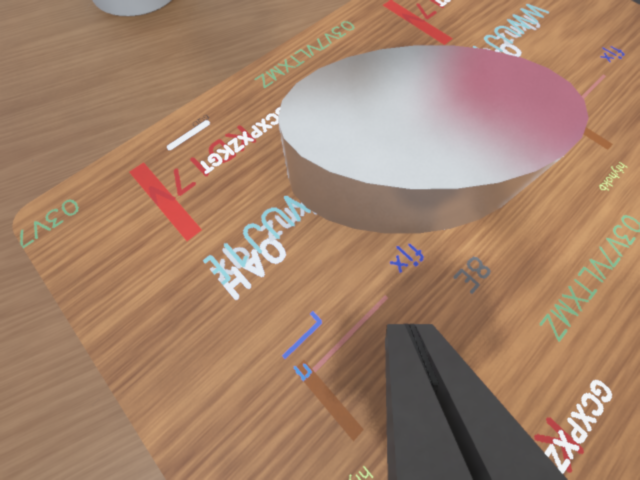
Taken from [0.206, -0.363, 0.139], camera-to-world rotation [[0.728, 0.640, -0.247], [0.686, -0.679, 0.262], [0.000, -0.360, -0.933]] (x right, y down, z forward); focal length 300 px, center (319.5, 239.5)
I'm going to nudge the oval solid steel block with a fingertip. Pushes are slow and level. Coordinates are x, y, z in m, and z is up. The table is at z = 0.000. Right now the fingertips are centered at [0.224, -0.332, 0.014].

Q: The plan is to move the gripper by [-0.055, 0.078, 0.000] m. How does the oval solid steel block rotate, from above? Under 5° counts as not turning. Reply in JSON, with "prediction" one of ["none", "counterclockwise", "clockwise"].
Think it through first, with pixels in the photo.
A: The push goes from [407, 329] to [414, 138].
In the photo, it goes mostly up.
The center of mass is at [417, 143]. Projected to the push's height, it's at [412, 153].
The push's line passes through the center of mass.
Pushing up, through the center of mass, slides it with almost no turn.
Answer: {"prediction": "none"}
